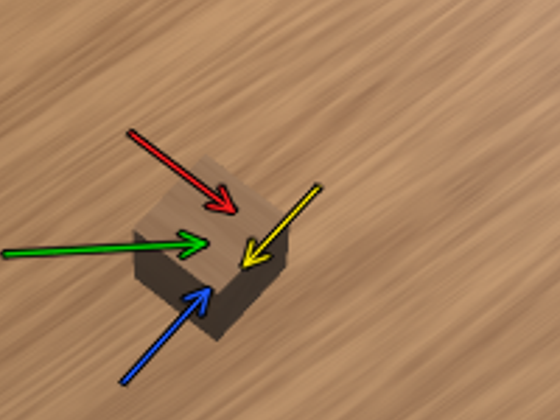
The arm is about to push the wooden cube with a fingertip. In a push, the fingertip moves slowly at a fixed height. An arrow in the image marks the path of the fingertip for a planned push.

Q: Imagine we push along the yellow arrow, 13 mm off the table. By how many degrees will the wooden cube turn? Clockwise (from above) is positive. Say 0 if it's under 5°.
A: 37
